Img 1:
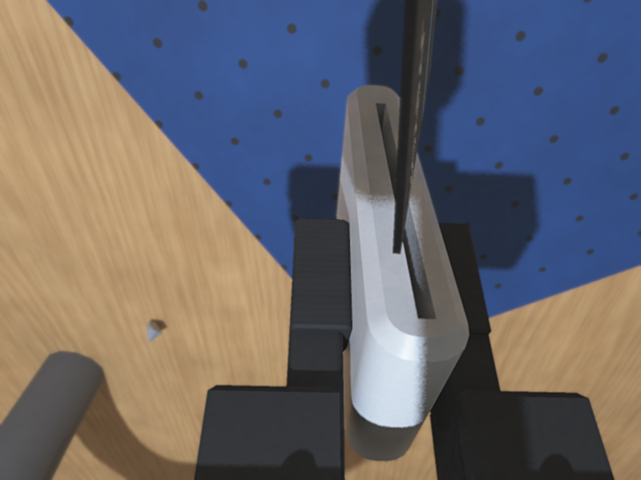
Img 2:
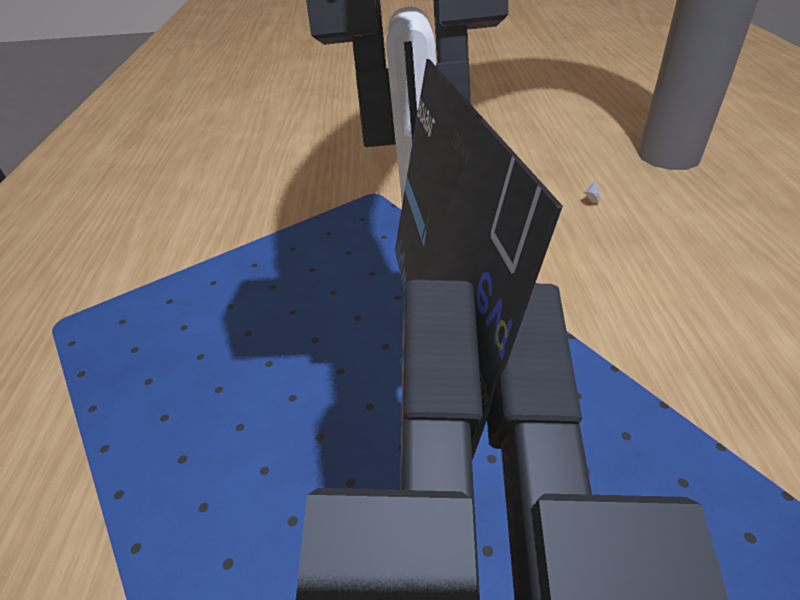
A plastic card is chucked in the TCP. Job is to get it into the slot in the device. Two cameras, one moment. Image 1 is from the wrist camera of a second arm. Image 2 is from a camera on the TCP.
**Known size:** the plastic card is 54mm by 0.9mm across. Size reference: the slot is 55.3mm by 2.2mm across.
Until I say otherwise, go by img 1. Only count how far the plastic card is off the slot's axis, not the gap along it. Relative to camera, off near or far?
Far

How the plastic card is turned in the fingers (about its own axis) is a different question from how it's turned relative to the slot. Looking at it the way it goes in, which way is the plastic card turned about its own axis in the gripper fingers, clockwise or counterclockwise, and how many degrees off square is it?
7° clockwise

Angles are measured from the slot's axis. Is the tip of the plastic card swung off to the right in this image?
Yes.

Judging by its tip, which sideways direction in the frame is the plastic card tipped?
Right

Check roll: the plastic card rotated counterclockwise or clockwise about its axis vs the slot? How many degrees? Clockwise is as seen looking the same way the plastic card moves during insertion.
clockwise, 14°

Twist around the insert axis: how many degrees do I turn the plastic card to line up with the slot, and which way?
14°, counterclockwise
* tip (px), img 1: [417, 133]
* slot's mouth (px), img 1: [397, 180]
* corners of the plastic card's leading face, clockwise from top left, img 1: [425, 69], [430, 69], [401, 246], [393, 246]
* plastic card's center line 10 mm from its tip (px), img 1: [422, 69]
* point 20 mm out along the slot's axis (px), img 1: [423, 59]
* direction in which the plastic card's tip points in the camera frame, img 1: [0.09, 0.72, 0.69]
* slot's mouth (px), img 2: [416, 148]
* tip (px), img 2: [410, 164]
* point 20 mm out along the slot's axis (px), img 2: [418, 173]
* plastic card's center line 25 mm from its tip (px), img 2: [425, 202]
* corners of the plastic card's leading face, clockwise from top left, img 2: [425, 64], [428, 64], [398, 245], [395, 245]
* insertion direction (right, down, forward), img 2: [0.00, -0.57, 0.82]
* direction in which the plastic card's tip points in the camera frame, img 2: [-0.13, -0.57, 0.81]
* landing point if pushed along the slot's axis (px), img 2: [409, 154]
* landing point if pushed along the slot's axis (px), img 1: [407, 174]
